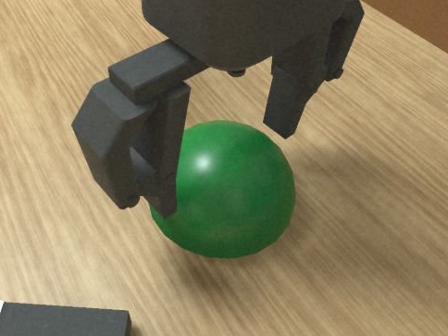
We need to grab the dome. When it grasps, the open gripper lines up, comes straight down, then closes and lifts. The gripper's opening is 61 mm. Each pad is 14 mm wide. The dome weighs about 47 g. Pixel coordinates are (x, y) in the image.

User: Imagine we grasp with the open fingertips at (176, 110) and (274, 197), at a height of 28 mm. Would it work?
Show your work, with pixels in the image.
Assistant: Way in: clear.
The fingers overlap it by 6 mm from their tips.
They meet a corner or a slope.
That's too steep for friction to hold.
Answer: No.
